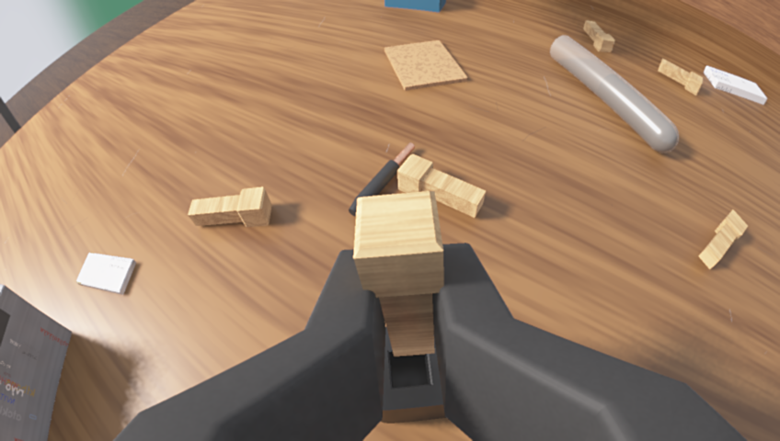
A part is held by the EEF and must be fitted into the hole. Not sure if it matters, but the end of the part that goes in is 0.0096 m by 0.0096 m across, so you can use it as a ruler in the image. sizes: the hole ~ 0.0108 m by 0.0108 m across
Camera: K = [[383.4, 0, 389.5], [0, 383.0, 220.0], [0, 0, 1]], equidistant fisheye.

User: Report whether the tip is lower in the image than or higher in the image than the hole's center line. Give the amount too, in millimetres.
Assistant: Higher, 3.3 mm
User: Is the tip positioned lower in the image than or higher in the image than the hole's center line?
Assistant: Higher
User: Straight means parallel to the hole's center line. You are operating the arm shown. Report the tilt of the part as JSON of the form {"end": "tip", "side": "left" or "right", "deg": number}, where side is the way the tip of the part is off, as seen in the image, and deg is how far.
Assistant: {"end": "tip", "side": "right", "deg": 4}
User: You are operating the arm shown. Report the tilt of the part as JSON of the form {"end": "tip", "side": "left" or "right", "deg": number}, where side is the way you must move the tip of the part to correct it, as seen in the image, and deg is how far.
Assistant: {"end": "tip", "side": "left", "deg": 4}
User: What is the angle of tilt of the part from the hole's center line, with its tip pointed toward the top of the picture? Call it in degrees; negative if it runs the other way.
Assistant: -8
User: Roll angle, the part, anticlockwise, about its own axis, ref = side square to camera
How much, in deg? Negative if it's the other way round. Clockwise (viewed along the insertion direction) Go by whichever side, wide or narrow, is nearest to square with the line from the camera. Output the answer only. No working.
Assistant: -4
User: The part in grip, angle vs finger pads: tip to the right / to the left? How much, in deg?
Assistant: Right, 3°
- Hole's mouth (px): (409,367)
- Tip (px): (413,337)
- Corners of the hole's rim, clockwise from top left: (389,351), (426,347), (430,383), (392,387)
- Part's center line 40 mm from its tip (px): (397,223)
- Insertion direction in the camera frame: [0.05, 0.59, 0.81]
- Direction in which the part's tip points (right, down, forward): [0.11, 0.70, 0.71]
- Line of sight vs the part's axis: 27°
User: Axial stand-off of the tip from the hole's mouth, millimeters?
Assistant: Can't tell exactly from nearly end-on: roughly 10 to 22 mm. A side view would settle it.
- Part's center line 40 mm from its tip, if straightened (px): (415,251)
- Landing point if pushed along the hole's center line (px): (412,356)
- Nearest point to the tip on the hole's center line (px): (409,349)
